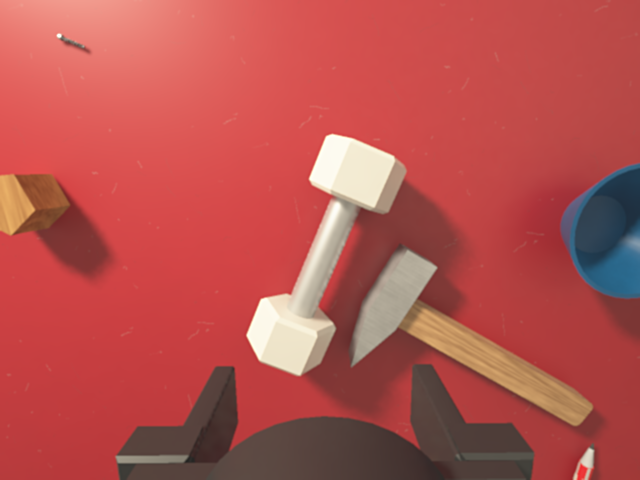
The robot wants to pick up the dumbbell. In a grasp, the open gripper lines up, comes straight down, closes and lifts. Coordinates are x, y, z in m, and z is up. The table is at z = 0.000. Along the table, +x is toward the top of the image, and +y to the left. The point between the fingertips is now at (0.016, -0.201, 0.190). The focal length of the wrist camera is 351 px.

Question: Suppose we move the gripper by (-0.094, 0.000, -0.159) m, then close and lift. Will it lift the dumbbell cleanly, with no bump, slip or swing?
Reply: No

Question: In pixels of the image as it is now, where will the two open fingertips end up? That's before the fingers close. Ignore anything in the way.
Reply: (285, 376) and (358, 375)

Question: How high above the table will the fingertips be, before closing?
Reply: 0.031 m

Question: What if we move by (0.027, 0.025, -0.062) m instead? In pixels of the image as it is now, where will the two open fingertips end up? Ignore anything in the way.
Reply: (215, 272) and (334, 271)

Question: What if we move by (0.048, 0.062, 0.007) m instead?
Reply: (31, 270) and (226, 268)

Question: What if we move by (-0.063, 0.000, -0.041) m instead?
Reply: (261, 455) and (383, 454)

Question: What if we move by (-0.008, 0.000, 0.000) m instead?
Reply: (238, 412) and (408, 411)

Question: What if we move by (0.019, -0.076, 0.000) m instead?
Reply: (453, 344) and (631, 342)

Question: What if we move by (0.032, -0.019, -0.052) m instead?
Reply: (299, 268) and (426, 267)

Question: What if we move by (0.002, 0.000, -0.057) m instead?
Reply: (263, 322) and (382, 320)
